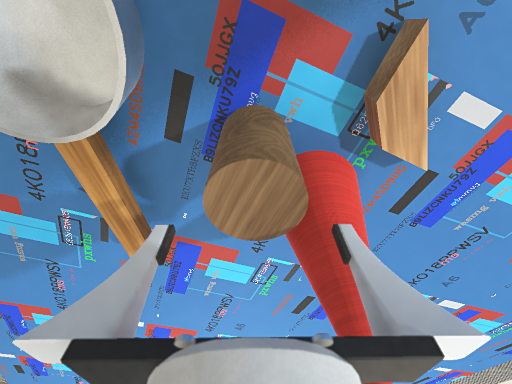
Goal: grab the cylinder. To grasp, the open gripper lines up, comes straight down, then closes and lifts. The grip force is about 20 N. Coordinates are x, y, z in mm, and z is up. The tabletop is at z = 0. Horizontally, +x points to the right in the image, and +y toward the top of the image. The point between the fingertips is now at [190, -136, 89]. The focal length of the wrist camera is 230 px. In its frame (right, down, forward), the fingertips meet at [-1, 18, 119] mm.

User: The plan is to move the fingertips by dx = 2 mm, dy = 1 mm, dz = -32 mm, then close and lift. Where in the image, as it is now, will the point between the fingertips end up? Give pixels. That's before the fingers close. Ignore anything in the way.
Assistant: [256, 189]

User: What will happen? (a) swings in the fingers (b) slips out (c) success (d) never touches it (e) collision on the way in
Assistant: c

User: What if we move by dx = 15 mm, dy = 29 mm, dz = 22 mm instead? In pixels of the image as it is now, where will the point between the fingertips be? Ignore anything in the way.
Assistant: [294, 213]

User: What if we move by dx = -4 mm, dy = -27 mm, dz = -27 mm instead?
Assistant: [247, 227]
